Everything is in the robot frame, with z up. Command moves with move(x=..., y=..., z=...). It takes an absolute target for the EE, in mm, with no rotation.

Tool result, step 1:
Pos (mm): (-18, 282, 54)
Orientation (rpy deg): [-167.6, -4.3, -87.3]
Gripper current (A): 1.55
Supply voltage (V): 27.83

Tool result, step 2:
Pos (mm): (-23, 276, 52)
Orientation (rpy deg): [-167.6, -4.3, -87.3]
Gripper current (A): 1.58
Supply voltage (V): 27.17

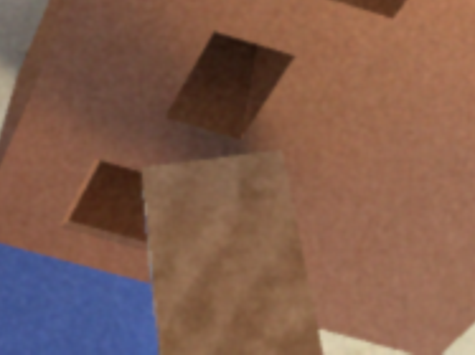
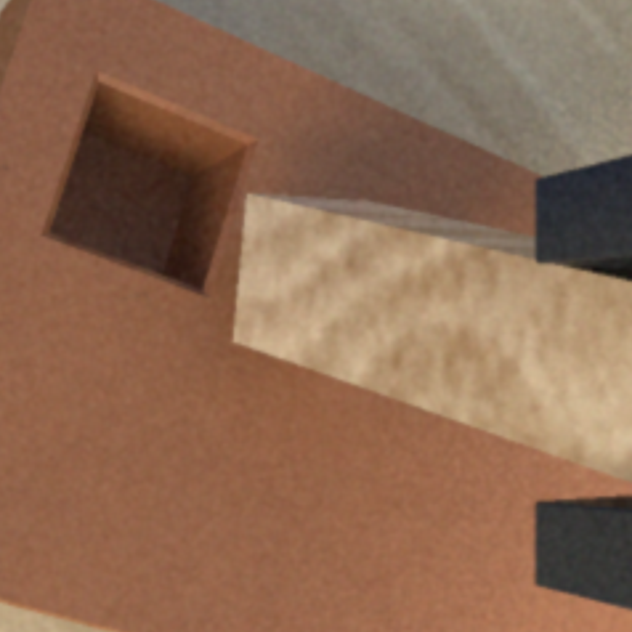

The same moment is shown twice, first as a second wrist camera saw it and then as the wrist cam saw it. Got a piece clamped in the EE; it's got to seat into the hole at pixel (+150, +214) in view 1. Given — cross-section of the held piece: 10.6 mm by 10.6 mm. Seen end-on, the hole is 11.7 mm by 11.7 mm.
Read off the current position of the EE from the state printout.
(-23, 276, 52)
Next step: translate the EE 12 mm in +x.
move(x=-11, y=276, z=52)
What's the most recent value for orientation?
[-167.6, -4.3, -87.3]
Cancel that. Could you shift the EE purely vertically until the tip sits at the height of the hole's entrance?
move(x=-23, y=276, z=48)
